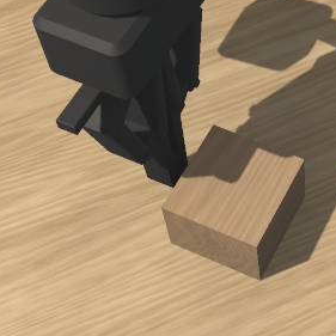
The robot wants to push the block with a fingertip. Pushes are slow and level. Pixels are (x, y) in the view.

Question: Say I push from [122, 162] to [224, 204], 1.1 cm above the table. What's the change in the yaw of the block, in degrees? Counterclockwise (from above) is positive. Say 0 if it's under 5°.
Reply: 0

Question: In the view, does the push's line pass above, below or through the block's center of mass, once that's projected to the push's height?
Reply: Through it

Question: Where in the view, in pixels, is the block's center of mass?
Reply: [236, 201]

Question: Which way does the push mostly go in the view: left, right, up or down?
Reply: right
